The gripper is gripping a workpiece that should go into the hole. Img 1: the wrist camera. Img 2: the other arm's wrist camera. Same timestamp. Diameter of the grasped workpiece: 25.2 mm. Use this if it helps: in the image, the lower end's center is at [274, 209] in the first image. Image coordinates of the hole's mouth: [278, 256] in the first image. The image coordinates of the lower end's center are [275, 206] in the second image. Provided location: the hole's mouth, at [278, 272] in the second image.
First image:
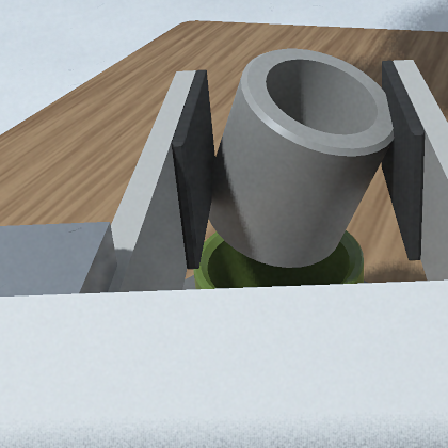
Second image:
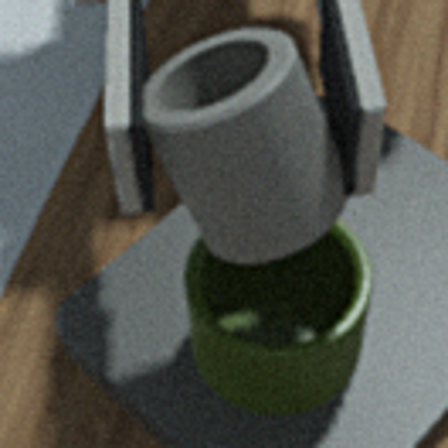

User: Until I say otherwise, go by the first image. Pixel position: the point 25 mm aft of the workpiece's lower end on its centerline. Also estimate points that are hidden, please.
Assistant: [320, 100]

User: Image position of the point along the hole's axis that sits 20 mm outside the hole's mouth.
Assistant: [271, 161]

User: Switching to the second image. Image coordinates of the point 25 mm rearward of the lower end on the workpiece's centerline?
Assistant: [215, 79]

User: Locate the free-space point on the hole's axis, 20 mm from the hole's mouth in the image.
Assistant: [278, 196]

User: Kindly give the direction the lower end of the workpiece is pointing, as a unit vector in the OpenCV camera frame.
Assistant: [0.36, 0.74, 0.57]

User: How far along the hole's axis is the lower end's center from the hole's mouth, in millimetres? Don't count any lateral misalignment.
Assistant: 13 mm

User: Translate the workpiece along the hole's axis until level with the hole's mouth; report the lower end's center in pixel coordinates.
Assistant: [275, 253]

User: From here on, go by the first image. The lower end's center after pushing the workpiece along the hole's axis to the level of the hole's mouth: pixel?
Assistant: [278, 268]

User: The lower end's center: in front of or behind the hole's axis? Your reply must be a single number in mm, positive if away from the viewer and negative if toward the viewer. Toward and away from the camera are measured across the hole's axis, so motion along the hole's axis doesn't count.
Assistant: -4

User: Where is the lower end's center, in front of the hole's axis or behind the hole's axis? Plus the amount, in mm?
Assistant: In front, 4 mm

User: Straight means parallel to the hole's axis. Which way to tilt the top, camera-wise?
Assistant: Away from the camera.

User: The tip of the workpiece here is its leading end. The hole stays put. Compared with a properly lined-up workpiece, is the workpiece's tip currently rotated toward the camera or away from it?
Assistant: The tip is rotated 16° away from the camera.

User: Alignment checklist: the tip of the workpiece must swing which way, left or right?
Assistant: right
